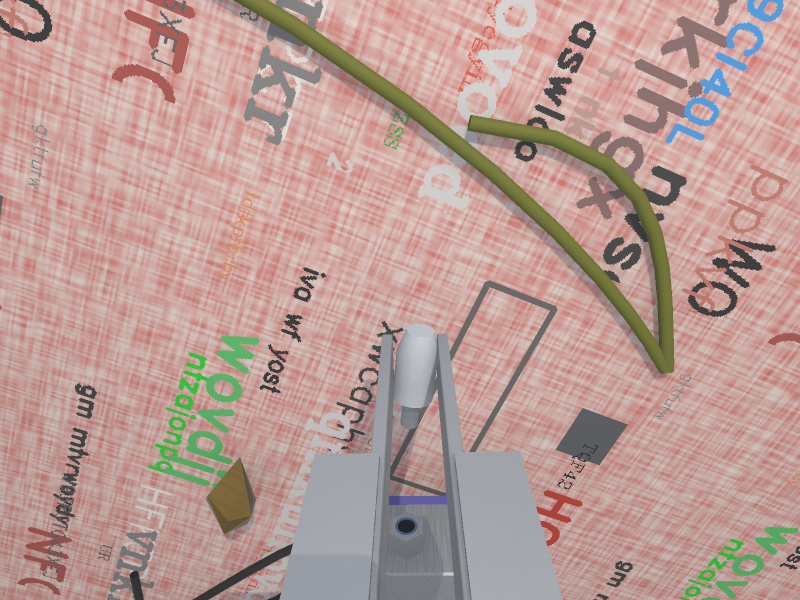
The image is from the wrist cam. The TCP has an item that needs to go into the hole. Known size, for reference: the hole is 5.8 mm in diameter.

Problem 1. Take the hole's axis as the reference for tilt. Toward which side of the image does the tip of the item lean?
Left
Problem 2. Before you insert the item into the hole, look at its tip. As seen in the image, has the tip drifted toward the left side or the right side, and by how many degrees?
The left side, 7.0 degrees
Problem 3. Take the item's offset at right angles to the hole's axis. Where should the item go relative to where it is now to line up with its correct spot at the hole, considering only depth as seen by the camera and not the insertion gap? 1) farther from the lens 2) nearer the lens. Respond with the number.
2
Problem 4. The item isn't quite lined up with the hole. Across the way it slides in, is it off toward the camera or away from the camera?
away
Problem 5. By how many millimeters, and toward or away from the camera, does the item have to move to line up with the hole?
1.0 mm toward the camera.
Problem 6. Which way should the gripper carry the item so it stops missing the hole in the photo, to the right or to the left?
It should carry it to the left.
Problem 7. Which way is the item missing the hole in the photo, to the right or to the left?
It's missing it to the right.
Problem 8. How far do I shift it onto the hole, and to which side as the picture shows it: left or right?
1.8 mm to the left
